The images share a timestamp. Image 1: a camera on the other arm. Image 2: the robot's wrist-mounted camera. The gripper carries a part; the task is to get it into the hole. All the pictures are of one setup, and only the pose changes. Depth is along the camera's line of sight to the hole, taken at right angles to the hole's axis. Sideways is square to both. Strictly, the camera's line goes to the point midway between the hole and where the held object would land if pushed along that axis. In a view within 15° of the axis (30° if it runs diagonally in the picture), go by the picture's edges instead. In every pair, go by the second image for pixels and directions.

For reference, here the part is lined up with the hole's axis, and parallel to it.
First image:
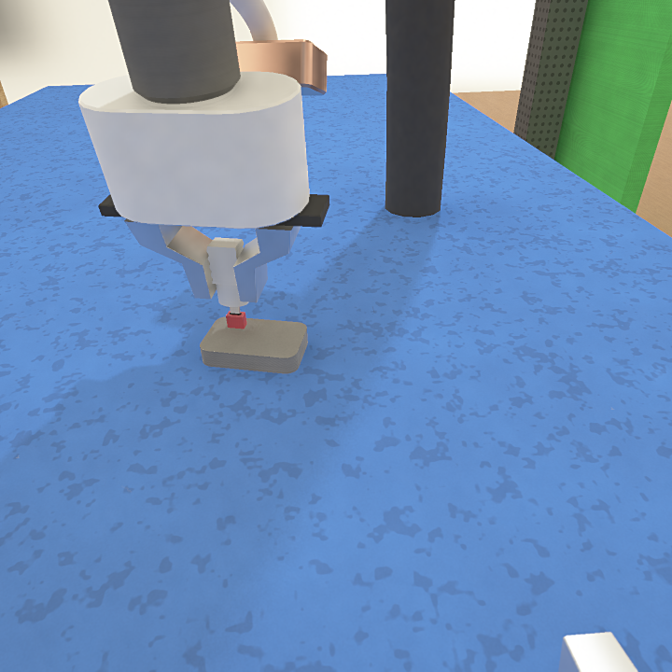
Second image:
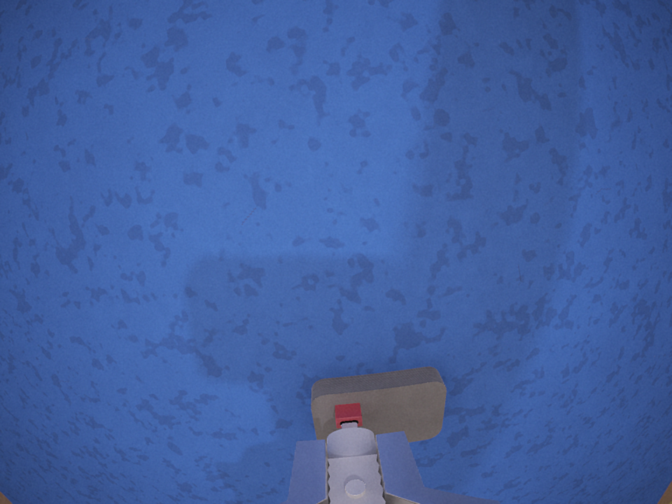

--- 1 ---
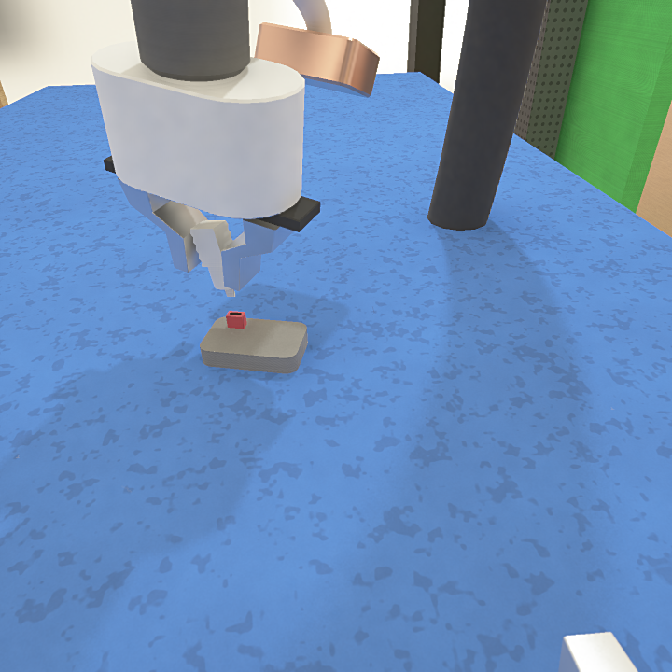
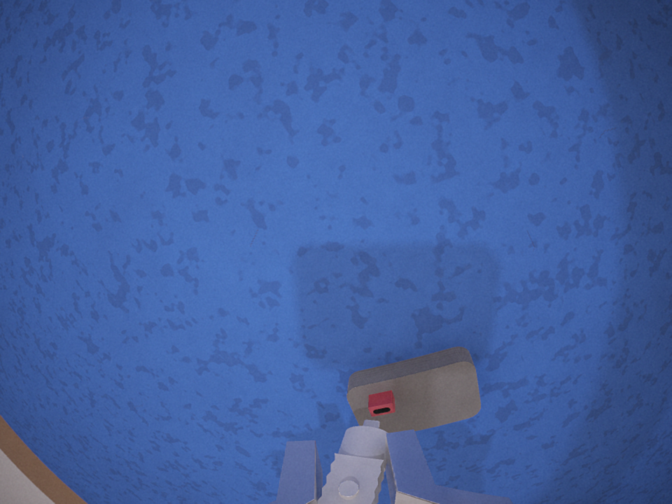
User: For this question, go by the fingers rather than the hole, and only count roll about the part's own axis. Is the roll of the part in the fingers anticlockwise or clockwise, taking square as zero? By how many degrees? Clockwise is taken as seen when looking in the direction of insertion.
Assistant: anticlockwise, 1 deg
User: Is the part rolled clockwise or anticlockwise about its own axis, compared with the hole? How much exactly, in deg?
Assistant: clockwise, 14 deg
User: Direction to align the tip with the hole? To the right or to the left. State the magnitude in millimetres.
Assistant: right, 3.4 mm
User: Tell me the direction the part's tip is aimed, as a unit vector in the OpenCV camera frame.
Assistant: [0.27, -0.36, 0.89]

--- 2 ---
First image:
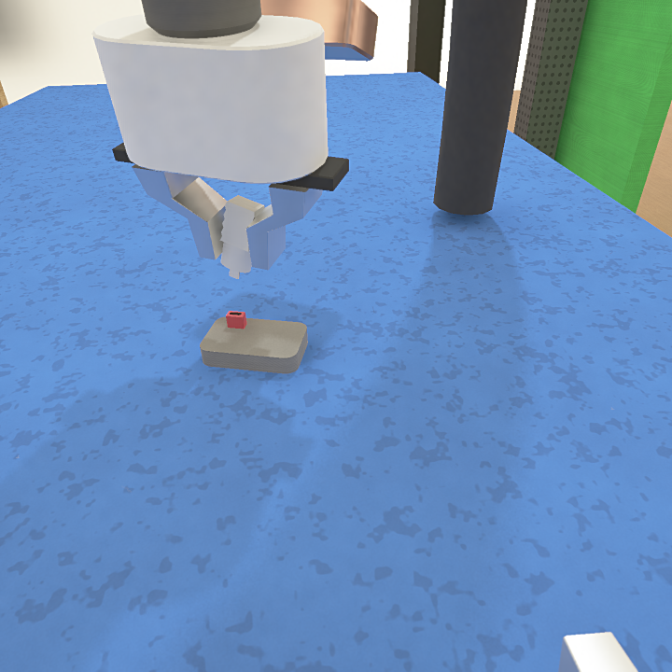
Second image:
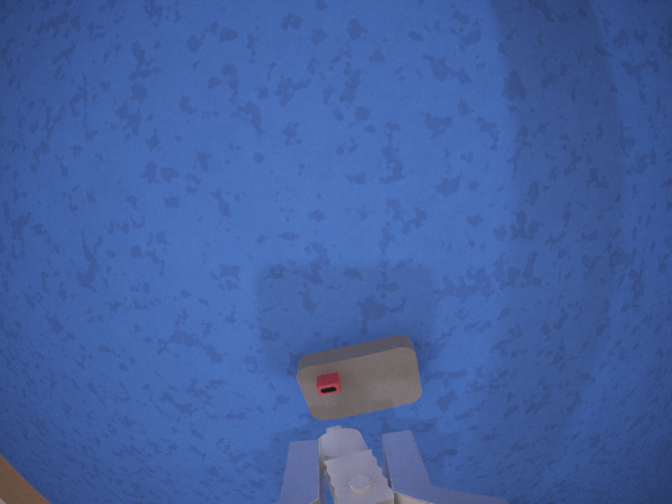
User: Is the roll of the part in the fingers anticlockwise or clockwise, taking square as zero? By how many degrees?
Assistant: 0 deg
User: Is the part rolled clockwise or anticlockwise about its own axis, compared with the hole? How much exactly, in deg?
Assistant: clockwise, 9 deg
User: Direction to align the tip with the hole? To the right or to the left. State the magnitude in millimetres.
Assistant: left, 2.1 mm
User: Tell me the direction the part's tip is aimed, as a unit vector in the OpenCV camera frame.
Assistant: [-0.25, -0.20, 0.95]

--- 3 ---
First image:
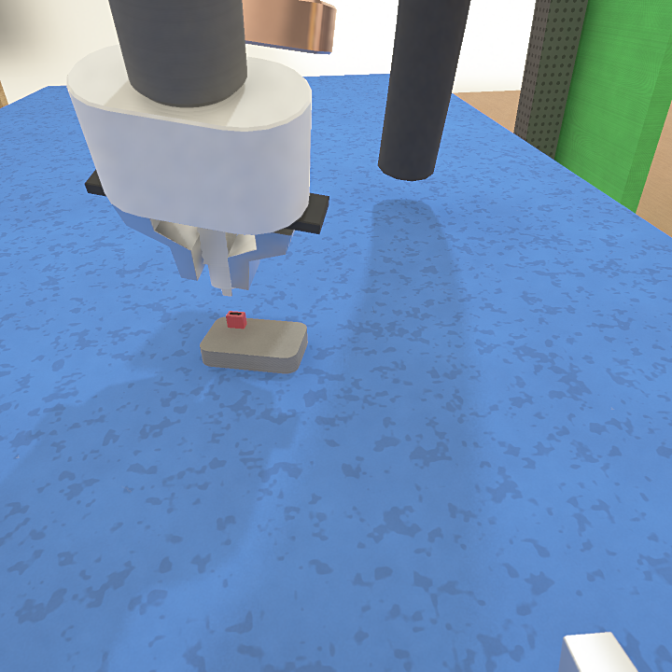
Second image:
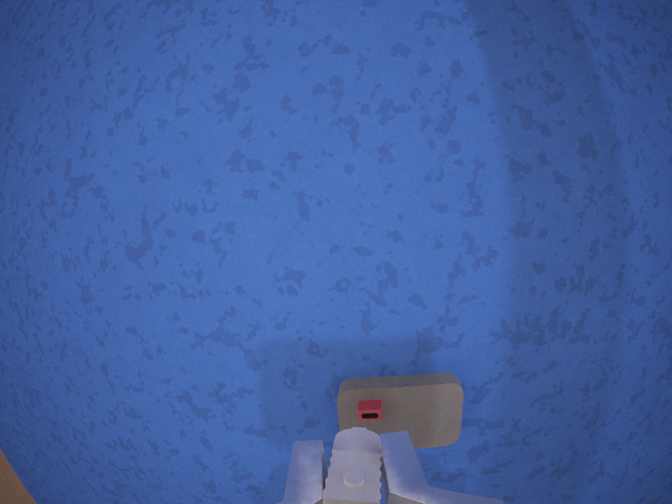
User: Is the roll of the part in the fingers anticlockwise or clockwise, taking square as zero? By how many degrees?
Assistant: clockwise, 8 deg
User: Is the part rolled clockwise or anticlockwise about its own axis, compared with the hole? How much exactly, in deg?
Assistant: clockwise, 7 deg
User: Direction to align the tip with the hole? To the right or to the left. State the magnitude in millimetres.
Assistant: right, 3.6 mm
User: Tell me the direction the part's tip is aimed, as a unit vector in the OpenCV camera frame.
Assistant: [0.12, -0.12, 0.98]

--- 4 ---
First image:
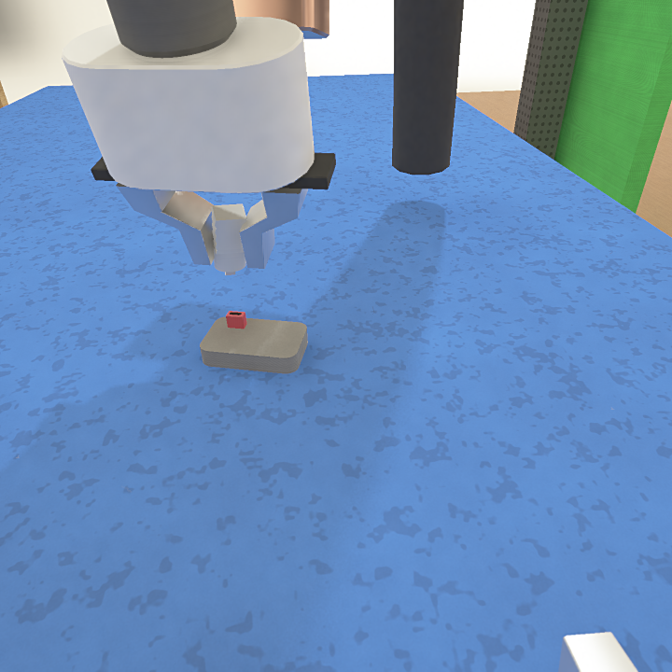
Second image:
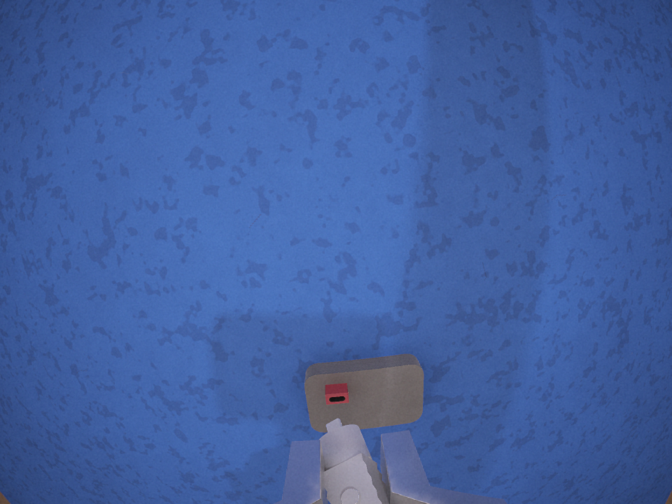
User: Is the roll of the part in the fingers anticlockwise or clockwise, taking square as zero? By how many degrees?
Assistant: anticlockwise, 26 deg
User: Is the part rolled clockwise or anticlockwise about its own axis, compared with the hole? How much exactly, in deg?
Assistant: anticlockwise, 28 deg
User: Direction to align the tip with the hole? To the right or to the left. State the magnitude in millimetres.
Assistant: right, 2.0 mm
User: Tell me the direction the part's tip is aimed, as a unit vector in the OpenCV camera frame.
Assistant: [-0.26, -0.41, 0.88]

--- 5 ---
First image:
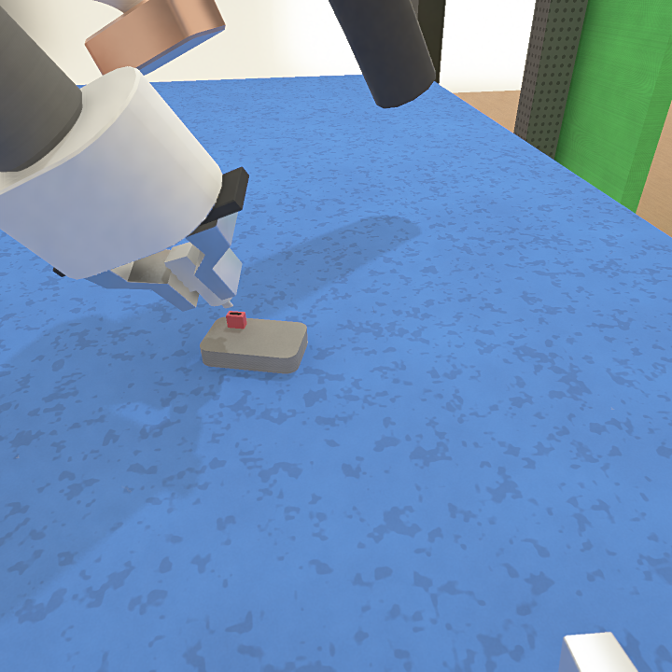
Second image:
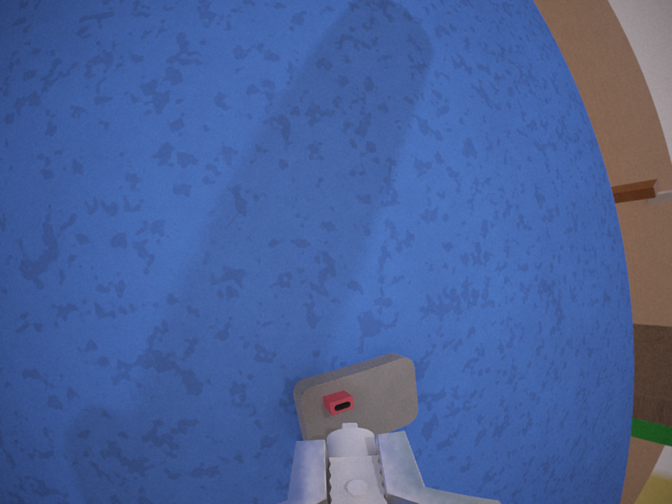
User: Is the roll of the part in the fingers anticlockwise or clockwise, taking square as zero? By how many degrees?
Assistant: clockwise, 4 deg
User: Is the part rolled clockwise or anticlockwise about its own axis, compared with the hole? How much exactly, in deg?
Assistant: clockwise, 4 deg
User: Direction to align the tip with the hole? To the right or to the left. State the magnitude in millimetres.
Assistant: right, 3.4 mm
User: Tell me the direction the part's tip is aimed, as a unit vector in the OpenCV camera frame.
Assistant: [-0.03, -0.29, 0.96]
